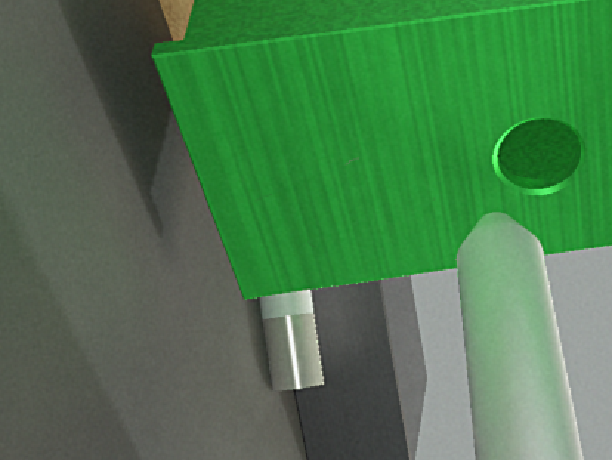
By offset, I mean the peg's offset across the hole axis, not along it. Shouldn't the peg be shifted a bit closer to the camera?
Yes

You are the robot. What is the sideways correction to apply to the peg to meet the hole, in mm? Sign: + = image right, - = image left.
+10.3 mm

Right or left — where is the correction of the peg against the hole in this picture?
Right

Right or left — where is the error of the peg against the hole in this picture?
Left
